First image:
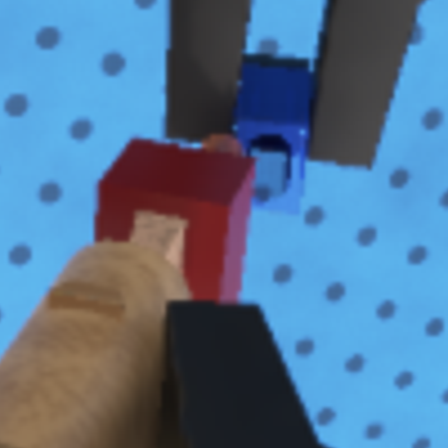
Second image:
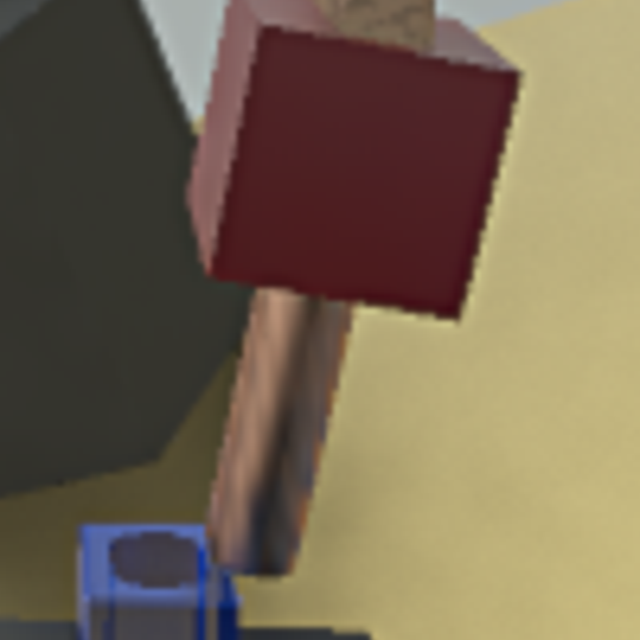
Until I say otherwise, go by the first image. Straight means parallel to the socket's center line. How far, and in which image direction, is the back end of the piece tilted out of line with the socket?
9° to the left
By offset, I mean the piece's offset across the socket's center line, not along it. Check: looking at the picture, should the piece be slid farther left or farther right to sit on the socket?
Farther right
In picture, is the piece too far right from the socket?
No
